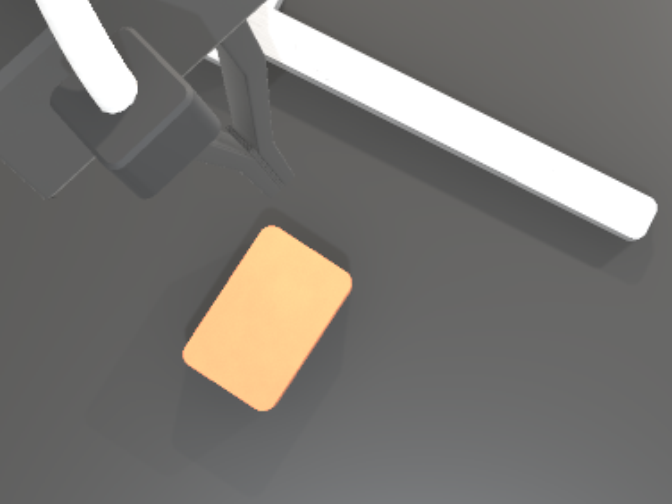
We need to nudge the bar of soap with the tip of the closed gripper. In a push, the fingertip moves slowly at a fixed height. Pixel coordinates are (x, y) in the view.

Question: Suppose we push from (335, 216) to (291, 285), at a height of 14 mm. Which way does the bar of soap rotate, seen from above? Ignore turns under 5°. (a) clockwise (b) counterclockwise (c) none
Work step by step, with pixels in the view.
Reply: In the view, it goes mostly down.
The center of mass is at (268, 319).
The push's line passes through the center of mass.
Pushing down, through the center of mass, slides it with almost no turn.
Answer: c
